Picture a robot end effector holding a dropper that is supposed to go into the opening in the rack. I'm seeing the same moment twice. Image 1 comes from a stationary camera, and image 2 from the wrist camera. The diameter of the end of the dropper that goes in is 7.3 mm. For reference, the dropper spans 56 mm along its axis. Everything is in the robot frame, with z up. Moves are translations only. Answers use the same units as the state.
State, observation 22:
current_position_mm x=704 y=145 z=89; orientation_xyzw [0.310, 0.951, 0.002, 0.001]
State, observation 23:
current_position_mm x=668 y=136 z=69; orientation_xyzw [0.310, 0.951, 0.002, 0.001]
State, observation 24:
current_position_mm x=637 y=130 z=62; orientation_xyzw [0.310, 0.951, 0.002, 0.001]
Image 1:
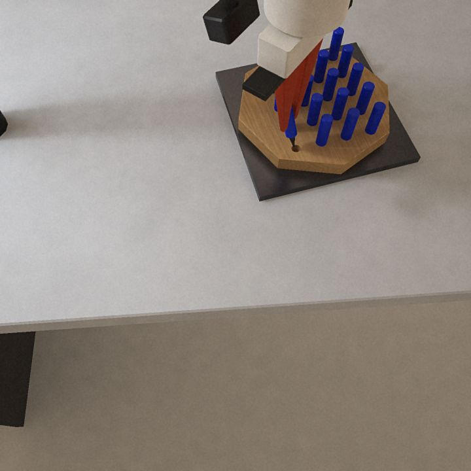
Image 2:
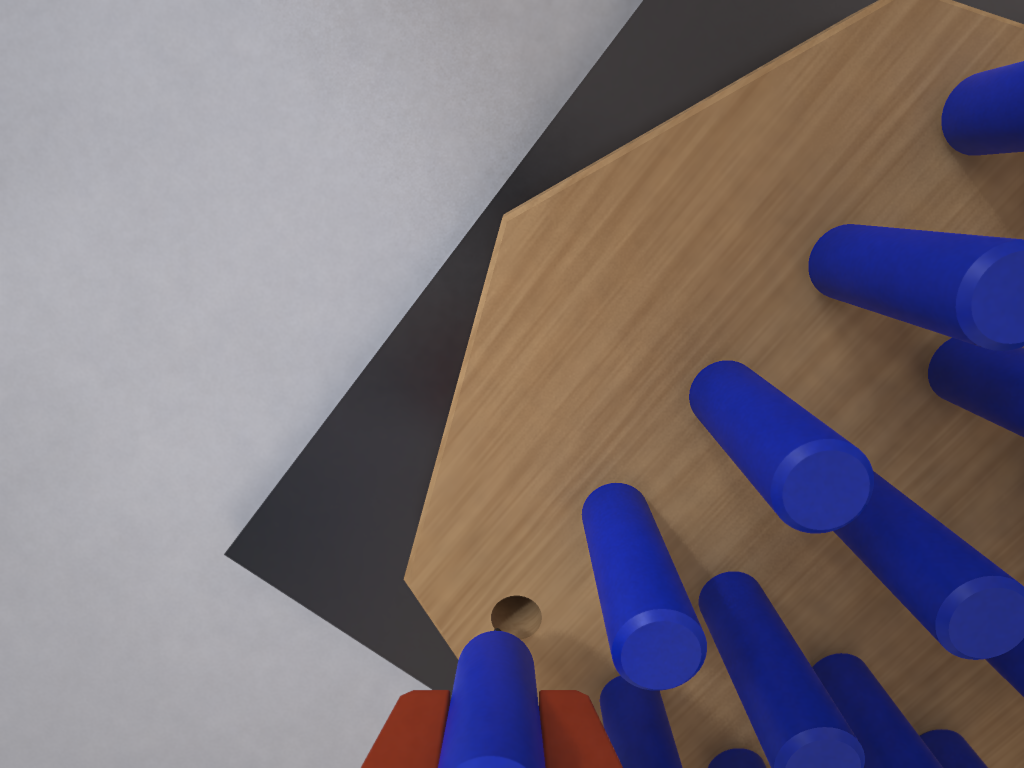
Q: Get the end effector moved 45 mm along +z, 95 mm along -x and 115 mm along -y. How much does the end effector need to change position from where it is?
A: x=-95 y=-115 z=45
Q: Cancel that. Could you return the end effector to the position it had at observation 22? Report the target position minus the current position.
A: x=67 y=15 z=27
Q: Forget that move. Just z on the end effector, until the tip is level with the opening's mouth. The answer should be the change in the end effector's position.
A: x=0 y=0 z=-6
